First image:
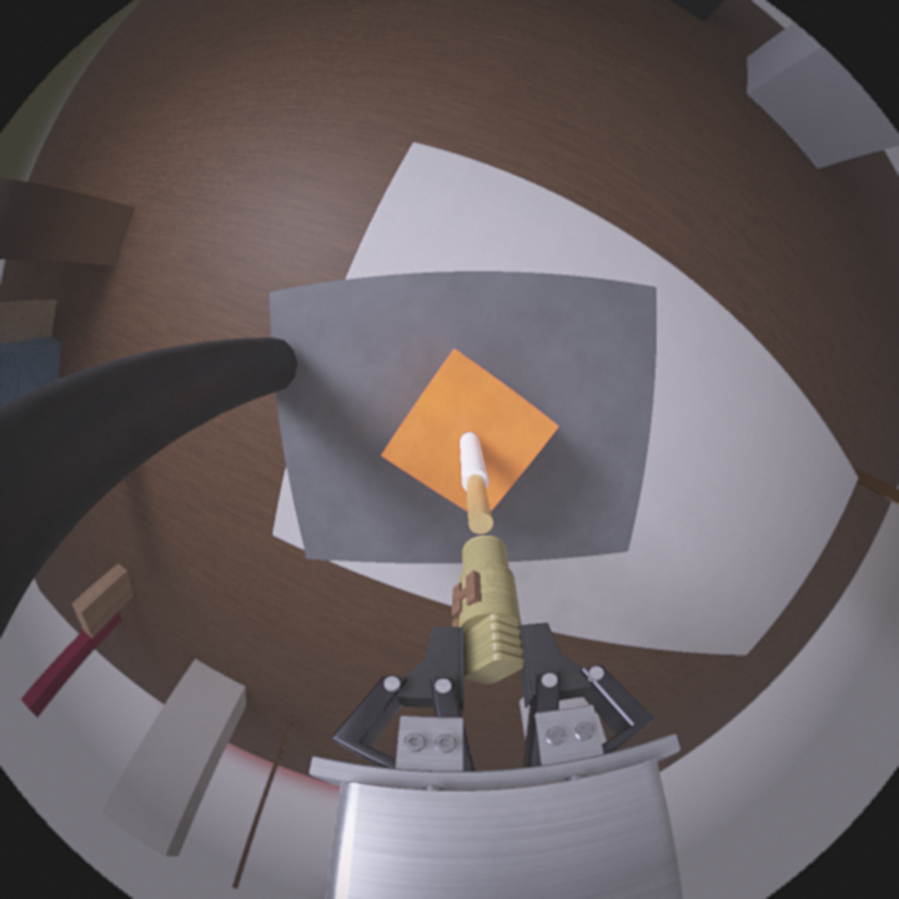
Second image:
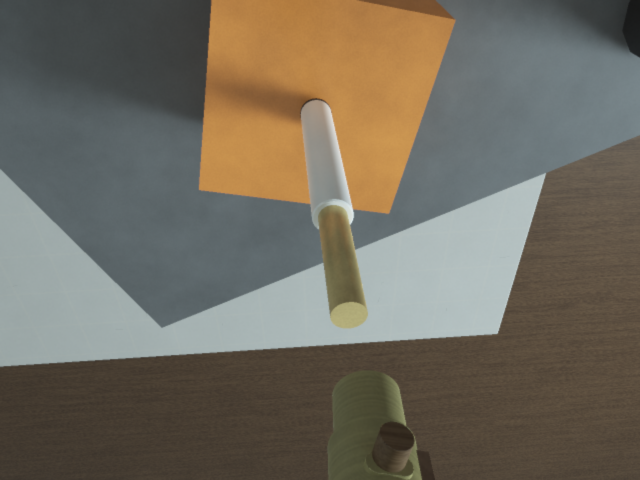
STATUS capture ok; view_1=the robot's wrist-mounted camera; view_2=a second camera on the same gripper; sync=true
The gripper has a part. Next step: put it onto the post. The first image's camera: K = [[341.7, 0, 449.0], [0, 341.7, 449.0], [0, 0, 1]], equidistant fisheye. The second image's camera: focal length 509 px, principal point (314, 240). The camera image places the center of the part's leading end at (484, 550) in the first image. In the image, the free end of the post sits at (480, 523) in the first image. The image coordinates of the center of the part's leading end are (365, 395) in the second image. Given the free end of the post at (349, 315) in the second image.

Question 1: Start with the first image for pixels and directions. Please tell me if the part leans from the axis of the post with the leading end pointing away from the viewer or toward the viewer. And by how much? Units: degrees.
toward, 10 deg

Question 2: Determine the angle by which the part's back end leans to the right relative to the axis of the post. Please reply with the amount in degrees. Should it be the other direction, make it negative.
-2

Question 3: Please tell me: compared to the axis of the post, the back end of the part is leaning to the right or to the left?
left

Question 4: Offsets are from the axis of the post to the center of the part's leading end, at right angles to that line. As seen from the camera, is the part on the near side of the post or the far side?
near

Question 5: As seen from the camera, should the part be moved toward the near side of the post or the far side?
far
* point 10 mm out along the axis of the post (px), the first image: (482, 533)
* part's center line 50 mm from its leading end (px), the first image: (492, 651)
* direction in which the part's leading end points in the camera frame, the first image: [0.02, -0.47, 0.88]
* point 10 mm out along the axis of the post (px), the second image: (353, 339)
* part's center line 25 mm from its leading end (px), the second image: (374, 472)
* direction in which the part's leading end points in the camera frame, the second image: [0.01, -0.48, 0.88]
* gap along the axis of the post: 28.7 mm
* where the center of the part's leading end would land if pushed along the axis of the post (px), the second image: (353, 319)
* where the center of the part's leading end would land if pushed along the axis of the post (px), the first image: (480, 519)
